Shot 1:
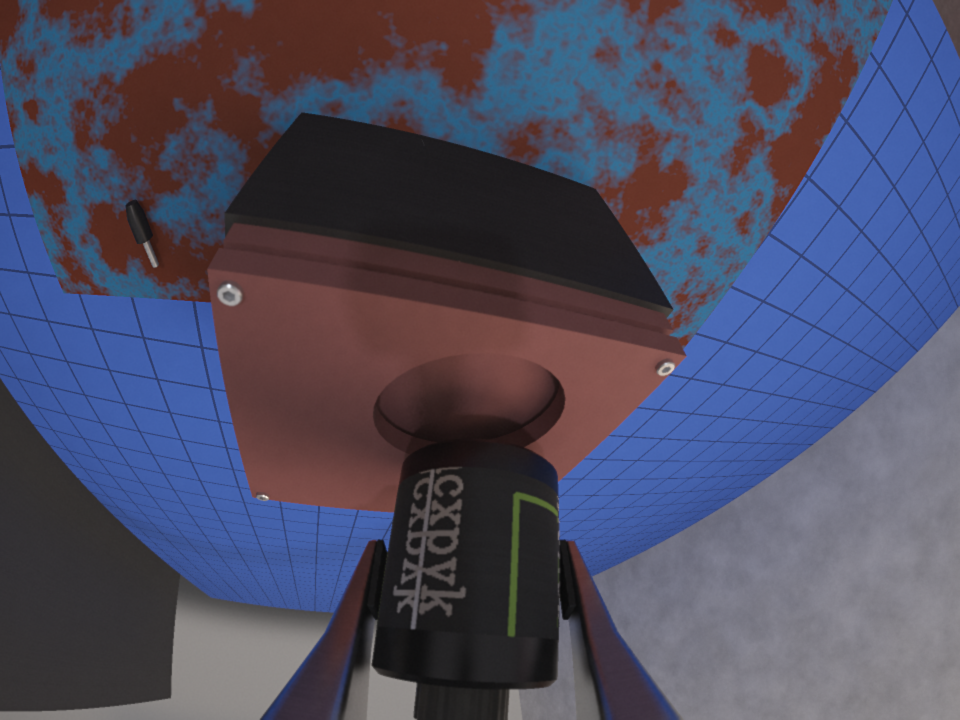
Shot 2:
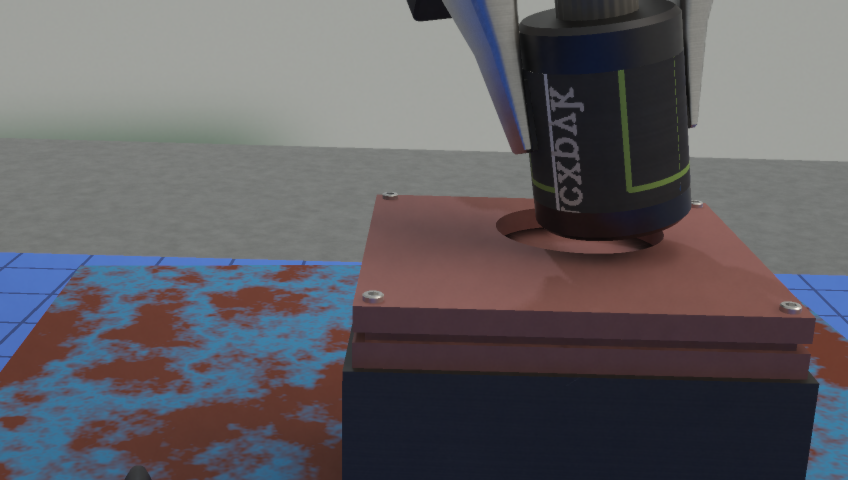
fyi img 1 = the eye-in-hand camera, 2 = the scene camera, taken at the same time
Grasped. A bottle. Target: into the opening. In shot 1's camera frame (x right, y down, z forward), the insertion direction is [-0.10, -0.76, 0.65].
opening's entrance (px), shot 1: (470, 417)
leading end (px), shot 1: (479, 473)
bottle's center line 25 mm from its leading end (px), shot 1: (474, 545)
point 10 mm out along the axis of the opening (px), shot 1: (473, 445)
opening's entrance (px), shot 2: (579, 228)
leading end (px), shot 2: (612, 215)
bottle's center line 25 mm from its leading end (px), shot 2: (607, 144)
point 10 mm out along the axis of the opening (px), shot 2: (581, 201)
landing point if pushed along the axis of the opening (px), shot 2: (610, 243)
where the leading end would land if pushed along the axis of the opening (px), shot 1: (476, 447)
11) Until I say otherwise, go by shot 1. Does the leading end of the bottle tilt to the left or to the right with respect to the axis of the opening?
right
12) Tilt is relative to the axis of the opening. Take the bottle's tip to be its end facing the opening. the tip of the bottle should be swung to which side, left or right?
left
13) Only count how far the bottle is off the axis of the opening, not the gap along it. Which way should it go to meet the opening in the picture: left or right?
Left
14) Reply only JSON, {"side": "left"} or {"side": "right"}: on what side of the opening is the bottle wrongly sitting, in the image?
{"side": "right"}
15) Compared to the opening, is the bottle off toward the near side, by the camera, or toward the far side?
Toward the far side, 19.8 mm.
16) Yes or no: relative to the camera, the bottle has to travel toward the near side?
Yes
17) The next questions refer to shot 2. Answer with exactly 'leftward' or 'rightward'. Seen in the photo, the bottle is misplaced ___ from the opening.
rightward
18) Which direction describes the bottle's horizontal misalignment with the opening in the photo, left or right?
Right
